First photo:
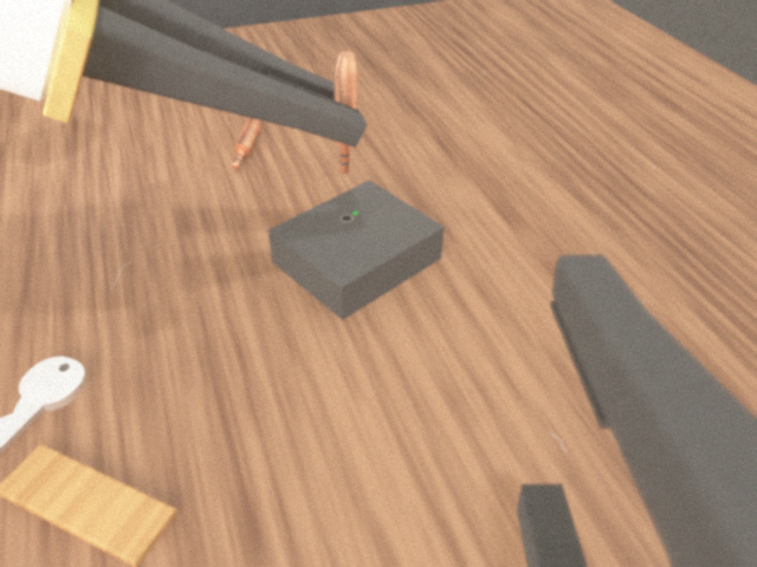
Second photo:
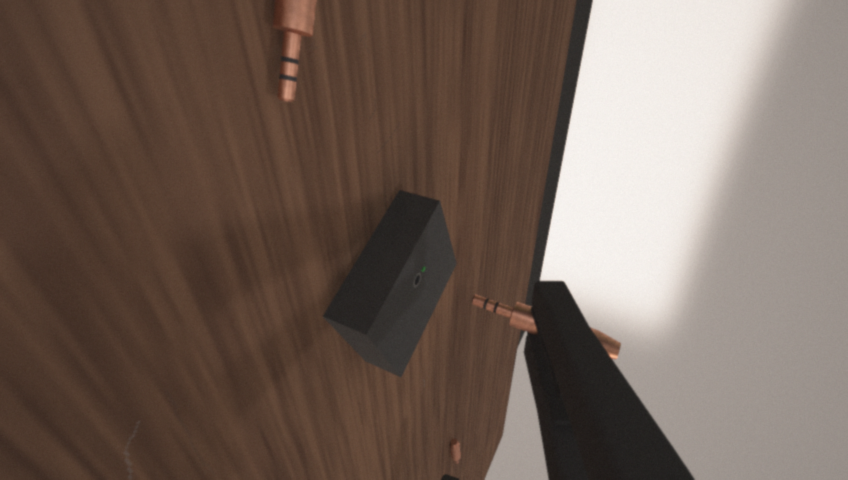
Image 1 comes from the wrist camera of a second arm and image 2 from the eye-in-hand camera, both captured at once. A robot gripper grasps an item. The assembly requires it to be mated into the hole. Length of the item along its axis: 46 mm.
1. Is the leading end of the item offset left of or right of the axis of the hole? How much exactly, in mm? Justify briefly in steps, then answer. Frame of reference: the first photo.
Tip at x=344, y=172, hole at x=346, y=218
Gap along the axis ≈ 21.3 mm
Pushed straight in, it lands at x=345, y=217
Its miss has a component of 1.2 px left
Scale that way ≈ 2.52 px/mm
Offset = 1.2 / 2.52 = 0.5 mm
Final answer: 0.5 mm left
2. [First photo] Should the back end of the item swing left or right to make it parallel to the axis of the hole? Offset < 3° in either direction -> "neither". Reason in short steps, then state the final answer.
Tip at x=344, y=172
30 mm back along its center line: x=345, y=99
If it were straight, that would be at x=342, y=98
The difference has a component of 3.6 px right
At about 2.91 px/mm, that's 3.6 / 2.91 = 1.2 mm
Its back end leans asin(1.2 / 30) = 2° that way, so its tip points left
Final answer: neither
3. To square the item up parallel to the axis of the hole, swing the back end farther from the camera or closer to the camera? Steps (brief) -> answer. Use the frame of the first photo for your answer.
If it were straight, the item would be seen about 57° from end-on
It's seen about 55° from end-on
Its back end leans 57 - 55 = 2° closer to the camera, so its tip points farther from the camera
Final answer: farther
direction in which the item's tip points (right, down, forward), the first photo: [-0.05, 0.72, 0.70]
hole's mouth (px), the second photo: x=417, y=280
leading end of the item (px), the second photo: x=472, y=299
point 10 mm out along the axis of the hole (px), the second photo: x=442, y=288
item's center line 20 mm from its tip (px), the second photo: x=532, y=320
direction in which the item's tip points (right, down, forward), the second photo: [-0.90, -0.29, 0.34]
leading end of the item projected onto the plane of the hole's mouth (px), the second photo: x=416, y=279
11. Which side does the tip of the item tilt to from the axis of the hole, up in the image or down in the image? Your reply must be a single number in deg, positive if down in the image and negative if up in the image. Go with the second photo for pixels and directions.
0
